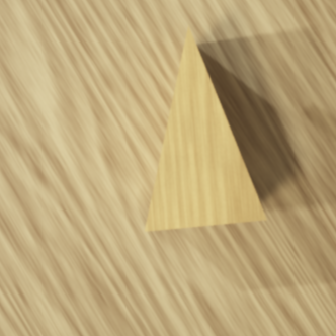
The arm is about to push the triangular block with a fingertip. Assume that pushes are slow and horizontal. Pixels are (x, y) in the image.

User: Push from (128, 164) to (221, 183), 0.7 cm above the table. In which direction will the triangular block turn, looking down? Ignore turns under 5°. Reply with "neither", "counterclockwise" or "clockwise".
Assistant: counterclockwise
